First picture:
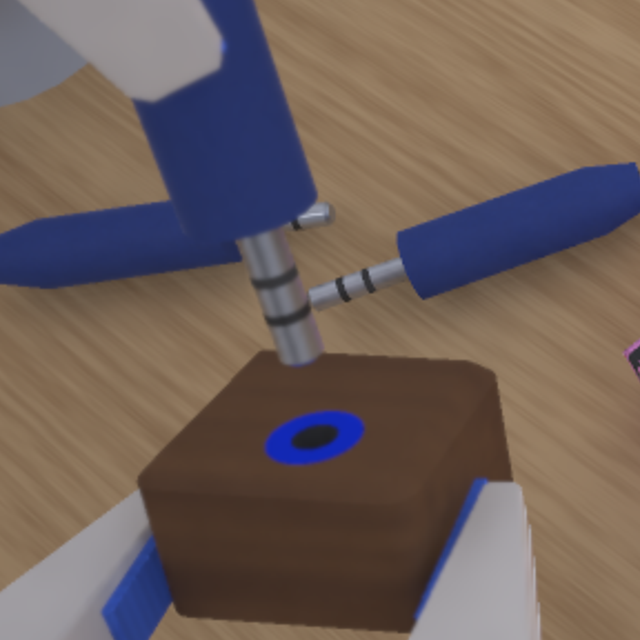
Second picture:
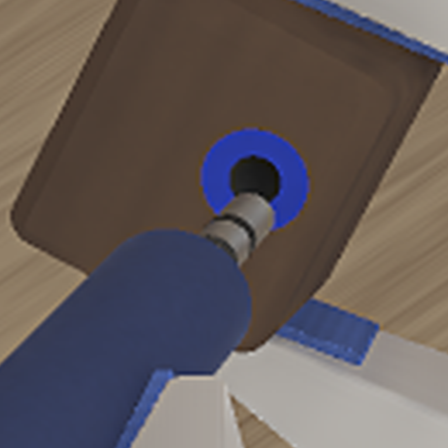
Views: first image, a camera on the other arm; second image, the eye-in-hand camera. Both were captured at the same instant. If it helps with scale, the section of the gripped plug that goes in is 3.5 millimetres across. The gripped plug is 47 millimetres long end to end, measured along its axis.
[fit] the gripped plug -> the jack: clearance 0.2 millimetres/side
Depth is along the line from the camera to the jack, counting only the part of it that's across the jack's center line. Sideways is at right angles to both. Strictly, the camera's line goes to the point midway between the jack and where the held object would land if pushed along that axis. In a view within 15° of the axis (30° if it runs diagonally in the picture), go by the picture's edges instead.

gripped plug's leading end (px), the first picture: x=304, y=358
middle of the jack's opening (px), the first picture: x=315, y=437
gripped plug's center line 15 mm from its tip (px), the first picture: x=246, y=198
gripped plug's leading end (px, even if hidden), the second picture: x=252, y=213
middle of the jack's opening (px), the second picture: x=255, y=180
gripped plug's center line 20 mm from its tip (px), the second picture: x=137, y=341
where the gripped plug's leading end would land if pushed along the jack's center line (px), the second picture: x=301, y=171
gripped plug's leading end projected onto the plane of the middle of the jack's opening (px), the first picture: x=326, y=457
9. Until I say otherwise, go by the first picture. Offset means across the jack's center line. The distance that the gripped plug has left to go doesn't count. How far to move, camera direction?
3.6 mm away from the camera.
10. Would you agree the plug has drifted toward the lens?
Yes
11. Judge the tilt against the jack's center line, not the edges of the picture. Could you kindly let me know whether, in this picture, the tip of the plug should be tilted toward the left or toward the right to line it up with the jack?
The tip should be tilted toward the left.
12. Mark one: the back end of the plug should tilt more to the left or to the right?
right
